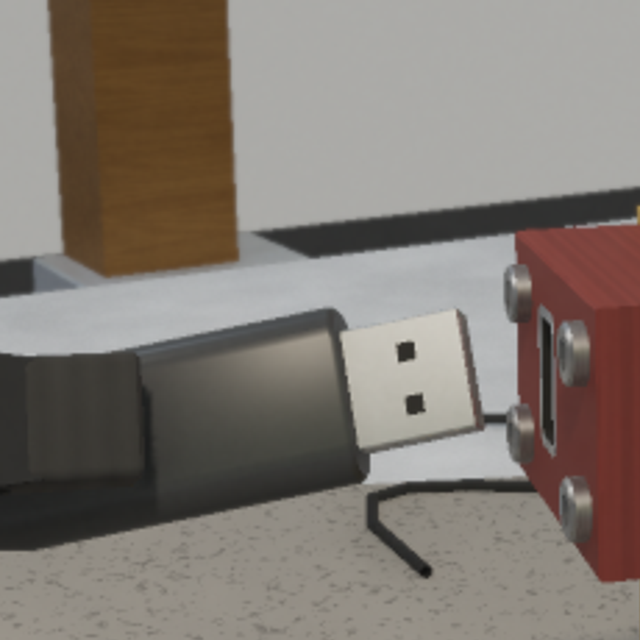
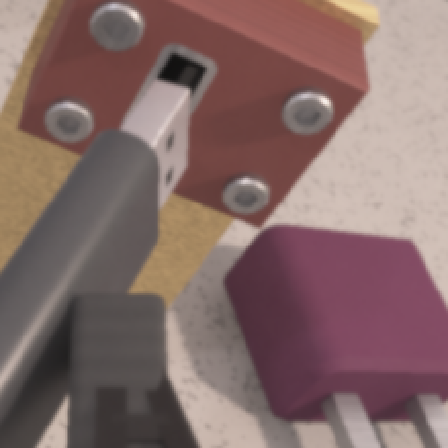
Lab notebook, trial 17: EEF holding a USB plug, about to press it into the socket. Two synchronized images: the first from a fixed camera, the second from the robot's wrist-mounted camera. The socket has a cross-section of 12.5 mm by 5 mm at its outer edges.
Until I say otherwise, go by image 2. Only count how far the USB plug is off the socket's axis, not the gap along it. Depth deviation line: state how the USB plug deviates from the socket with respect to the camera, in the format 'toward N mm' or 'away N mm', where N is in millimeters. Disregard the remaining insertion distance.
toward 2 mm
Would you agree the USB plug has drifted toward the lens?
Yes
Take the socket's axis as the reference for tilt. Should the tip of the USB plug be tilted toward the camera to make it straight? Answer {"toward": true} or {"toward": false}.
{"toward": false}
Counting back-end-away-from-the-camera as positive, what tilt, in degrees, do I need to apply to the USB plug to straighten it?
-5 degrees
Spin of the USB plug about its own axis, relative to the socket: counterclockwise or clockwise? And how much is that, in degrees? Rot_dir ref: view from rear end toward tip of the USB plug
Counterclockwise, 24°
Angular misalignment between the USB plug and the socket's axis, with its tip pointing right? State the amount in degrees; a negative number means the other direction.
+19
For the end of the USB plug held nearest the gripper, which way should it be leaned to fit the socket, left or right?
right
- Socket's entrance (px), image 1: (547,380)
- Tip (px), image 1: (472,369)
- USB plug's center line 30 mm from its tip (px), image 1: (173,430)
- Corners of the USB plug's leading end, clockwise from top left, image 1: (457,306), (466,313), (486,430), (478,426)
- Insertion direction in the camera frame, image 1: [0.94, -0.06, 0.32]
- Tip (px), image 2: (171,124)
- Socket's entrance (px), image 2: (168,97)
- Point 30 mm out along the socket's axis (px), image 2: (151,267)
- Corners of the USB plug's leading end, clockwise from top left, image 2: (153,77), (190,87), (187,167), (153,157)
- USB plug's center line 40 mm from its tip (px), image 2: (5,381)
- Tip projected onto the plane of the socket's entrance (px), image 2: (174,87)
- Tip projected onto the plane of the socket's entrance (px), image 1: (547,363)
